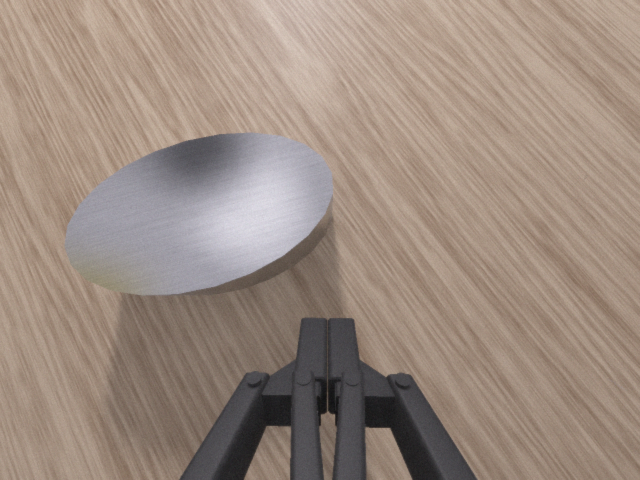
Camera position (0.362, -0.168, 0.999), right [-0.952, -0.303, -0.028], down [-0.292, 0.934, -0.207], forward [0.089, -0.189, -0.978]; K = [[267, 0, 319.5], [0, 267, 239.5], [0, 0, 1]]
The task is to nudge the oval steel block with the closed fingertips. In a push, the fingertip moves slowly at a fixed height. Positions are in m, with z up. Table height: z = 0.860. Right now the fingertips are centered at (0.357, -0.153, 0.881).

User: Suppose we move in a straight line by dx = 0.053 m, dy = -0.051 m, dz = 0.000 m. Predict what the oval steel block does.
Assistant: It slides, and turns counterclockwise by about 30° (seen from above).

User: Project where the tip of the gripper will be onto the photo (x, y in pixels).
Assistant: (253, 189)

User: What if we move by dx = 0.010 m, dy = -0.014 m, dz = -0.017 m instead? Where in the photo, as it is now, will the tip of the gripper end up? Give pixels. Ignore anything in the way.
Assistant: (317, 294)

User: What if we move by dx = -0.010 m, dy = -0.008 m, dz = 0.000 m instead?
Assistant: (356, 322)

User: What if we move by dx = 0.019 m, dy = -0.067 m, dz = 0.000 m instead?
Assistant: (331, 179)
